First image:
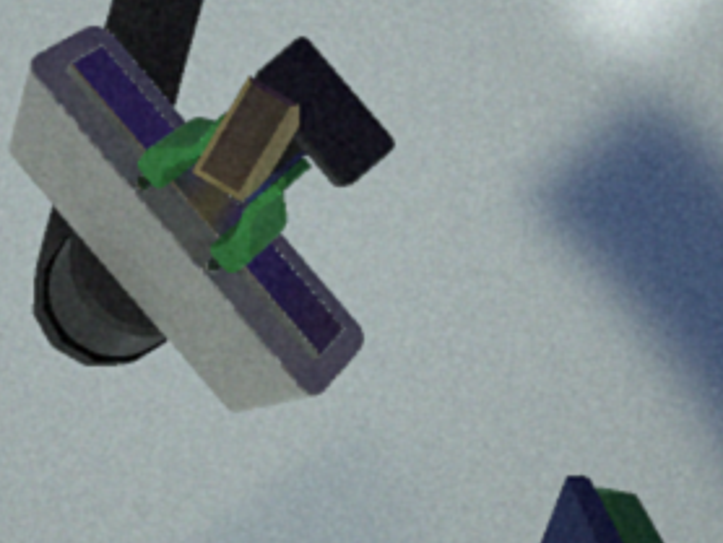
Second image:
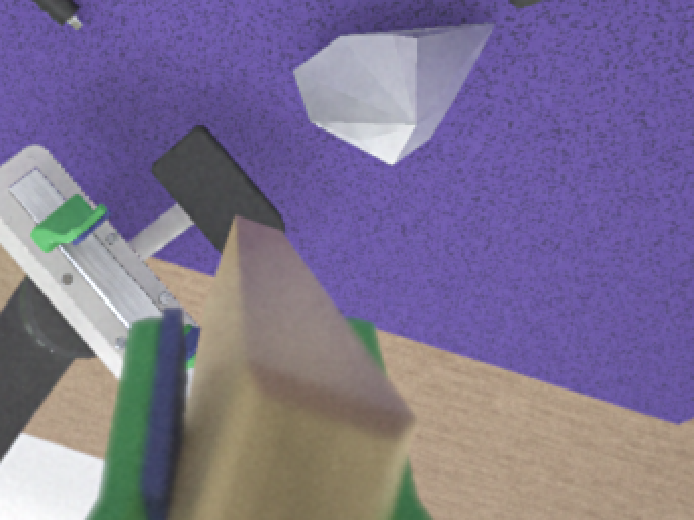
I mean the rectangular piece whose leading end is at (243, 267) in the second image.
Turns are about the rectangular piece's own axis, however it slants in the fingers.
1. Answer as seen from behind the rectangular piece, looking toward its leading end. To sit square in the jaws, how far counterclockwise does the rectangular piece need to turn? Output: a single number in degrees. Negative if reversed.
18

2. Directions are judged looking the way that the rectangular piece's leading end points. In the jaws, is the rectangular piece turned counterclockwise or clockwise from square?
Clockwise

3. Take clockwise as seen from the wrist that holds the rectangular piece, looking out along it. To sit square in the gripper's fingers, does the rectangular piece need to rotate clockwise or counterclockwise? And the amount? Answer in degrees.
Counterclockwise, 18 degrees
